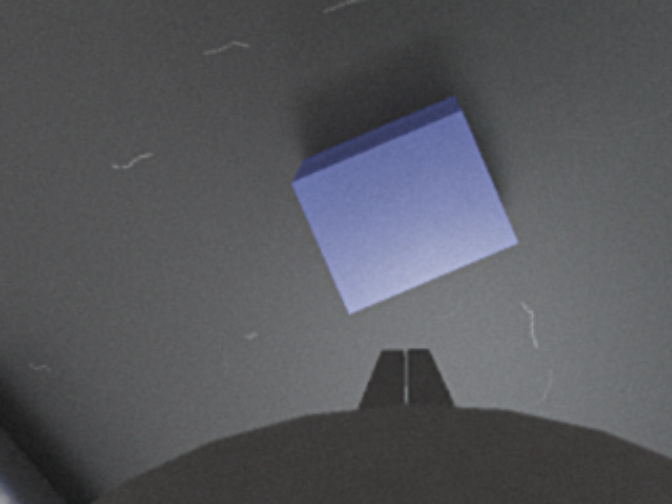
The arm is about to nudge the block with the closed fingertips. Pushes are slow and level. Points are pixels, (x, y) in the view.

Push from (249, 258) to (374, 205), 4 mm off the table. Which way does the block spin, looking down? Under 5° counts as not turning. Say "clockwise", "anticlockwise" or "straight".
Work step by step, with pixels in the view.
In the view, it goes mostly right.
The center of mass is at (404, 199). Projected to the push's height, it's at (404, 191).
The push's line passes through the center of mass.
Pushing right, through the center of mass, slides it with almost no turn.
Answer: straight
